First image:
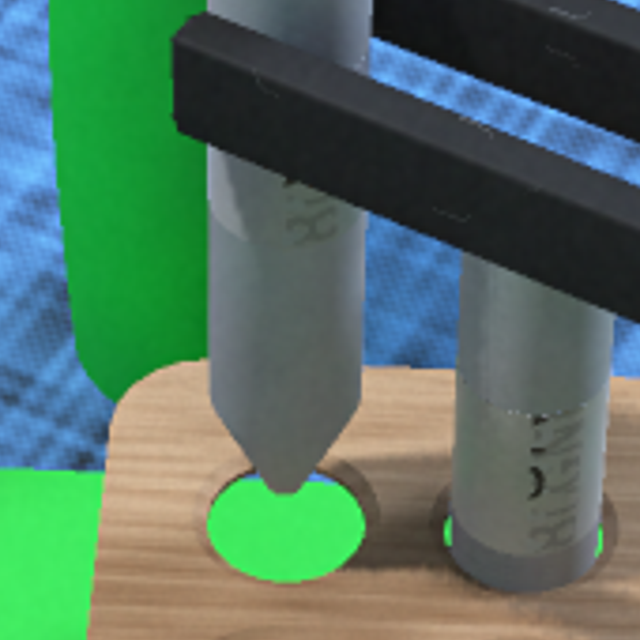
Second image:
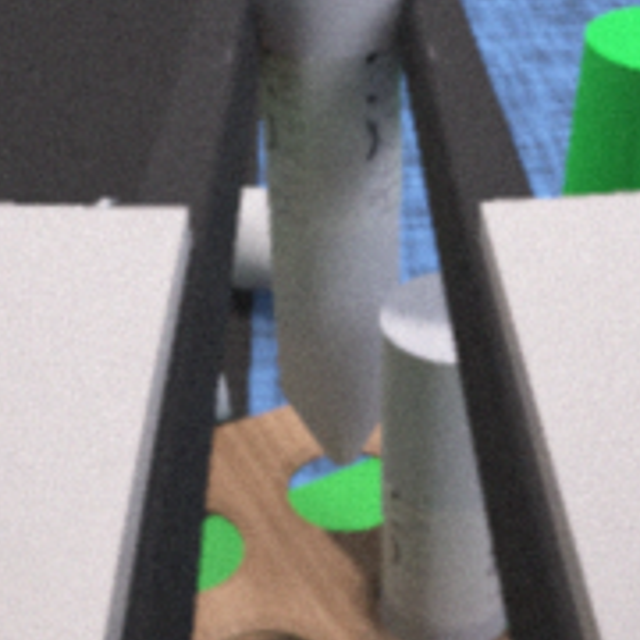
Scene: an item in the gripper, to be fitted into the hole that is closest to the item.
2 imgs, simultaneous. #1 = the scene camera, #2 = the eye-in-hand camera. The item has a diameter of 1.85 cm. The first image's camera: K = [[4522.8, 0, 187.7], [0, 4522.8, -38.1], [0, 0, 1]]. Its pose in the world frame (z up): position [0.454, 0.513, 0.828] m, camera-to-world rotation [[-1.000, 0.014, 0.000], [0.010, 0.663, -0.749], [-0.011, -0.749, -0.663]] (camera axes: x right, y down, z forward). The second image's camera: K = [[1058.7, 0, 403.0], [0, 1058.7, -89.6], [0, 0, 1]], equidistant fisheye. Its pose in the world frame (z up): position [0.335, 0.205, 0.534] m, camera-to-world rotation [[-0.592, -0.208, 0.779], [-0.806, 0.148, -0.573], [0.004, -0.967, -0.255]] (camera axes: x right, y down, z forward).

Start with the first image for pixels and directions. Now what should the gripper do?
It's lined up and straight, so guide it straight in.
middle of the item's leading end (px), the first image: (284,481)
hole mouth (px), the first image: (286,514)
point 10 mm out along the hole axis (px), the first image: (286,460)
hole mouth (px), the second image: (346,483)
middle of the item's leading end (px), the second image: (342,456)
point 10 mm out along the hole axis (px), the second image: (345,441)
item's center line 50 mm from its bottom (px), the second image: (333,198)
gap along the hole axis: 7 mm
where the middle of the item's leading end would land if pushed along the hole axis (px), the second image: (343,483)
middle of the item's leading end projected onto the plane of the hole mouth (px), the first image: (284,517)
